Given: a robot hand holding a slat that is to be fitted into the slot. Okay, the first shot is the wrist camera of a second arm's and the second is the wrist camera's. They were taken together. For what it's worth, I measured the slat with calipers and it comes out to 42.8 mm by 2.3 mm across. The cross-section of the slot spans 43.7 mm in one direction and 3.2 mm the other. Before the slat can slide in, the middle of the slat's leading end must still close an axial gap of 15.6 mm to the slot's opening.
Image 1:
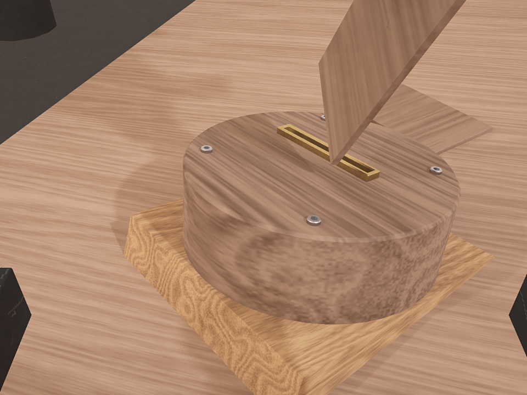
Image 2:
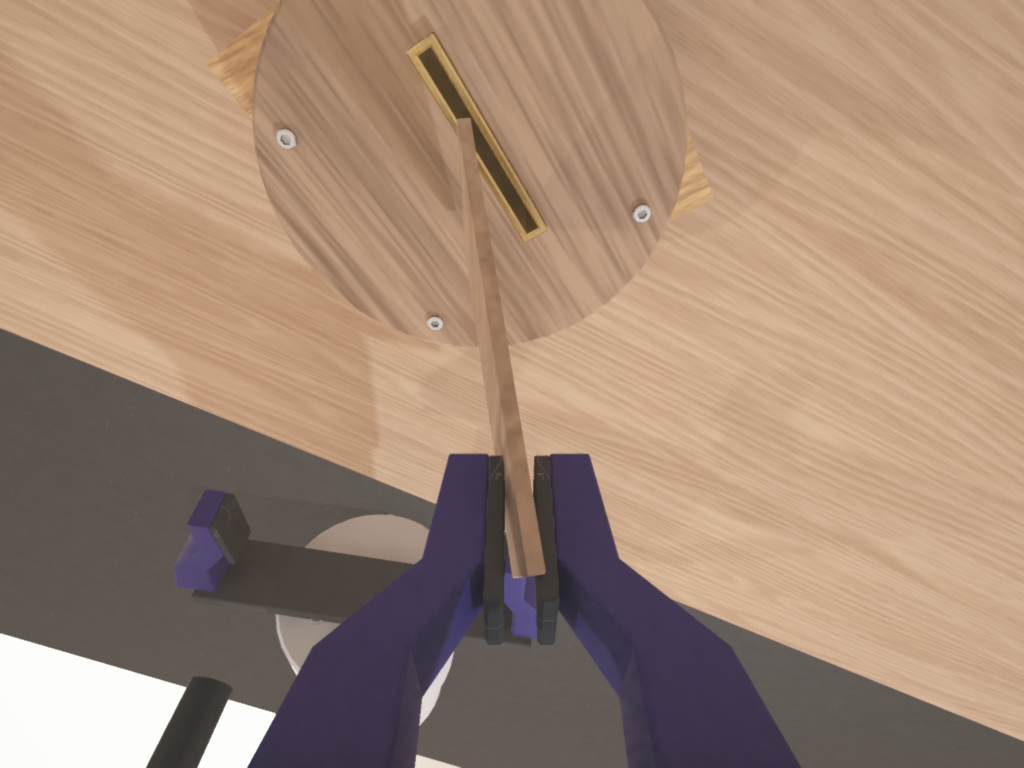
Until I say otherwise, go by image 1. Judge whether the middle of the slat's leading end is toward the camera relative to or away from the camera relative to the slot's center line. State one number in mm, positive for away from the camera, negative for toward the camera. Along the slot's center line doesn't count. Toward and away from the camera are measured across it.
-5.6

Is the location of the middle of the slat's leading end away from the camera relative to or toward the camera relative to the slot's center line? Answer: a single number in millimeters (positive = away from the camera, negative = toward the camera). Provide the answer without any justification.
-5.6

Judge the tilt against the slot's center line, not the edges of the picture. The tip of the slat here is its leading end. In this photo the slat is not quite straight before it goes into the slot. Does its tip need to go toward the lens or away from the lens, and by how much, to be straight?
Toward the lens, 28.1°

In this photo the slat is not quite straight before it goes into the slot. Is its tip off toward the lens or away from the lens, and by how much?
Away from the lens, 28.1°

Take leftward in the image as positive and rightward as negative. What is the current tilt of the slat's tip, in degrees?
17.5°

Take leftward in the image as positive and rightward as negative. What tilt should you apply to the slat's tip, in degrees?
-17.5°

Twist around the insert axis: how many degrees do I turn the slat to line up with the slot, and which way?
30.8°, counterclockwise

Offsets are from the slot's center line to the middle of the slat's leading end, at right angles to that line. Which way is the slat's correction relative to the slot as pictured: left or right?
Right

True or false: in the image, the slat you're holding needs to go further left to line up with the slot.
False
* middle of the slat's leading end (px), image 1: (326, 112)
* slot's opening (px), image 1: (325, 147)
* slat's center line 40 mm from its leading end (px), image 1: (381, 28)
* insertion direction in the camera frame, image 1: [-0.07, 0.86, 0.50]
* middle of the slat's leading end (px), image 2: (467, 200)
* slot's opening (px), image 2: (483, 150)
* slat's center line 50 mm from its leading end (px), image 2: (504, 437)
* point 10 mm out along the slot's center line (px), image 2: (481, 165)
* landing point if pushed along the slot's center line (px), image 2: (471, 173)
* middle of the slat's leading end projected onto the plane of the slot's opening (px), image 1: (321, 153)

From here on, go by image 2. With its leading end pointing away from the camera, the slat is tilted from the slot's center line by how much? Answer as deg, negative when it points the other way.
-29.8

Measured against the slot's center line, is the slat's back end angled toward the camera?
no
